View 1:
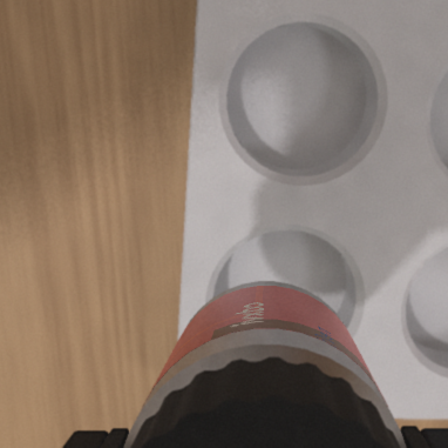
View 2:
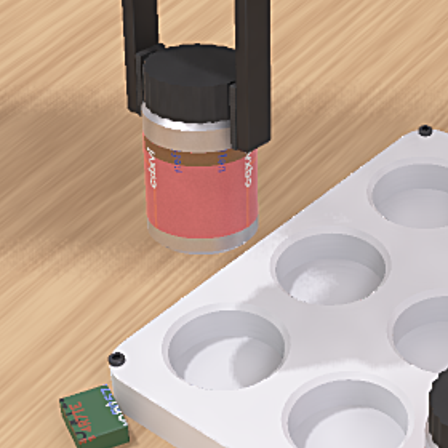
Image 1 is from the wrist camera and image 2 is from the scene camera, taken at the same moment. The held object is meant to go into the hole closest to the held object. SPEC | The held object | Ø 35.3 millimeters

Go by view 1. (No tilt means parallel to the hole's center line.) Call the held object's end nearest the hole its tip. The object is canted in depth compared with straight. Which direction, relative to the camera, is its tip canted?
Away from the camera

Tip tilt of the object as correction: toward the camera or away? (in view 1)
As correction, the tip should be tilted 11° toward the camera.

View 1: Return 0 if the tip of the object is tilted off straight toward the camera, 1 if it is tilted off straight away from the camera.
1

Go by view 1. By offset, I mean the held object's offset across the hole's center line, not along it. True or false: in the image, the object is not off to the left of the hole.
False

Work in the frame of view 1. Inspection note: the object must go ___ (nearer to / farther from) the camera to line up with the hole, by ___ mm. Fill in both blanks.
Farther from, 6.1 mm

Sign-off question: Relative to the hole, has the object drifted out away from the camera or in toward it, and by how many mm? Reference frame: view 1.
In toward the camera, 6.1 mm

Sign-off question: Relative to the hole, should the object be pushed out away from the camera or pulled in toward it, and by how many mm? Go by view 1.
Out away from the camera, 6.1 mm

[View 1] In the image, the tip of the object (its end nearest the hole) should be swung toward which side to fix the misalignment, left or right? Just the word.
left

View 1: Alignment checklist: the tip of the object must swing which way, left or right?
left
